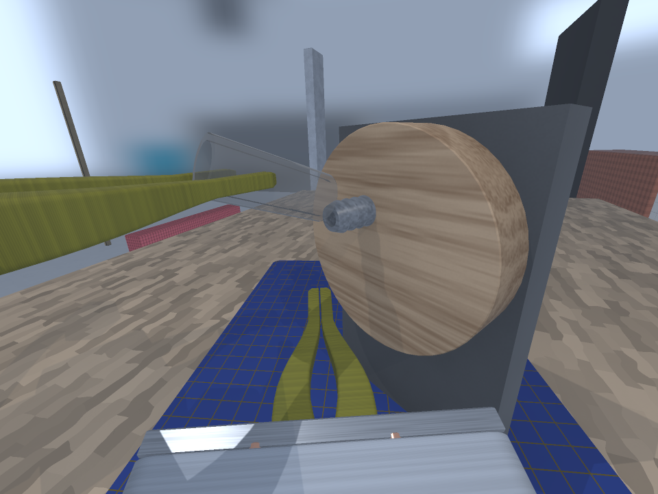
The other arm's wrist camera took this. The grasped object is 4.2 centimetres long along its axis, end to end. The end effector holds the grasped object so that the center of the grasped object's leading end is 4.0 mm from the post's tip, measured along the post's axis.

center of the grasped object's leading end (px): (321, 197)
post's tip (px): (330, 218)
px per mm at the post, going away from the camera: 1.5
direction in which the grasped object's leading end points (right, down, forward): [0.75, 0.09, 0.66]
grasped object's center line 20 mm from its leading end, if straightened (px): (273, 206)
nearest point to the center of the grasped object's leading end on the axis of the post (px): (322, 220)
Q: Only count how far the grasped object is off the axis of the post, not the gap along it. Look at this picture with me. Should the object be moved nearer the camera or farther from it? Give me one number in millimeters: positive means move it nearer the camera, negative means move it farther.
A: -3 mm
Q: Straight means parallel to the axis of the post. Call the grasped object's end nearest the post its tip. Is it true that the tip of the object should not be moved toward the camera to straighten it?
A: No
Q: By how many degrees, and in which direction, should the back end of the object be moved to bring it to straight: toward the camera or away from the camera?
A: 6°, away from the camera
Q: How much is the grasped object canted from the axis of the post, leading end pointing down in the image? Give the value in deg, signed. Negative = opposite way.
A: 19
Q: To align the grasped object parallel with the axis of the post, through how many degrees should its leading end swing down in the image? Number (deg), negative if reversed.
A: -19
